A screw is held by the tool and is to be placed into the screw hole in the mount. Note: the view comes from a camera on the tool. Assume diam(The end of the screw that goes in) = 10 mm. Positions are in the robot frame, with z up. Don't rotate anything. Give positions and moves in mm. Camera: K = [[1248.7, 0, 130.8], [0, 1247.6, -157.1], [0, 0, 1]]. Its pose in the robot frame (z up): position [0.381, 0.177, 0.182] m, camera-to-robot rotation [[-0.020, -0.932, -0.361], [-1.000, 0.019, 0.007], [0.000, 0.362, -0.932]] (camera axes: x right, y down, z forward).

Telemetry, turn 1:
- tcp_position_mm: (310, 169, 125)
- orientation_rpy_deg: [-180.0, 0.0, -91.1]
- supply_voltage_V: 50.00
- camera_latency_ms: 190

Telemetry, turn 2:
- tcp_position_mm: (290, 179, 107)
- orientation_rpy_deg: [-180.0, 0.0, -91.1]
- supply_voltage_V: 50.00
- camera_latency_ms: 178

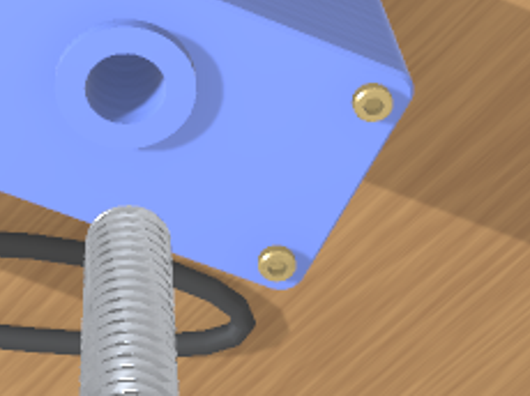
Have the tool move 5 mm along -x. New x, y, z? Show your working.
Now at (290, 179, 107)
Move by (-5, 0, 0)
x: 290 - 5 = 285
y: 179 + 0 = 179
z: 107 + 0 = 107
Answer: (285, 179, 107)
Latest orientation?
[-180.0, 0.0, -91.1]
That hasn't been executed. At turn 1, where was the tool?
(310, 169, 125)
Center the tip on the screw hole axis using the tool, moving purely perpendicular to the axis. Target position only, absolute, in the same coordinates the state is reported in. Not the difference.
(290, 179, 107)
